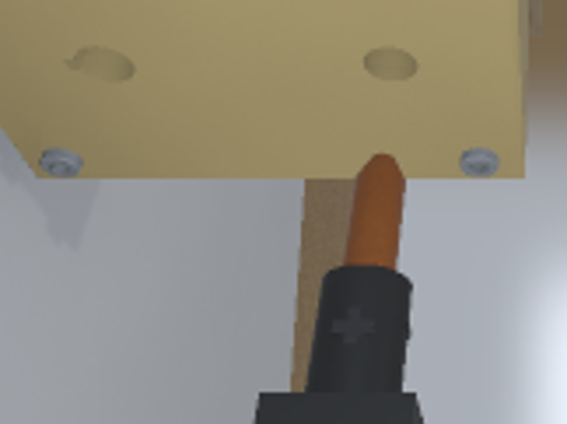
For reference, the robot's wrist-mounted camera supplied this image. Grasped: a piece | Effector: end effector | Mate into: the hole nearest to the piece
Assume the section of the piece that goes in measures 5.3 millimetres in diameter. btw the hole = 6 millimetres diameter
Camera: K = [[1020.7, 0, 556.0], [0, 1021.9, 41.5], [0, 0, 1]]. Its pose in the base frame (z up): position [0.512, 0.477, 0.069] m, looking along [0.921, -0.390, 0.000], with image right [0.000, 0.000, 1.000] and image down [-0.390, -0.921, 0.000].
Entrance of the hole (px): (390,64)
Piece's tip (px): (383,160)
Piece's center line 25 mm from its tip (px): (353,393)
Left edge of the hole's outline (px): (363,61)
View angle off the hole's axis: 52 degrees
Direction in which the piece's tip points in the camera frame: [0.00, -0.77, 0.64]
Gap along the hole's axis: 10.4 mm
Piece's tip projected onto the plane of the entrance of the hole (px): (393,82)
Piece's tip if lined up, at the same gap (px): (380,143)
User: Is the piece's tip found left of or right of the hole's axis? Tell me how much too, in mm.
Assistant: Right, 0.6 mm
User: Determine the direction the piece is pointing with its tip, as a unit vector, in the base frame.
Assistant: [0.89, 0.46, 0.00]
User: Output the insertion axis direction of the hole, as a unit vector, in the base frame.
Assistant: [0.89, 0.46, 0.00]
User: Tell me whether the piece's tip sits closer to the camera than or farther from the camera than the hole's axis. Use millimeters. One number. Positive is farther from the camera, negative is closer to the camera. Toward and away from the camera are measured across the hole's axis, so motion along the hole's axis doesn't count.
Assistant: 3.2
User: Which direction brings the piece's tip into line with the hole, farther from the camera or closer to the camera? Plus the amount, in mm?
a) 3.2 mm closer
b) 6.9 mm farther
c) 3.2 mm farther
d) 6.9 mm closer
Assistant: a
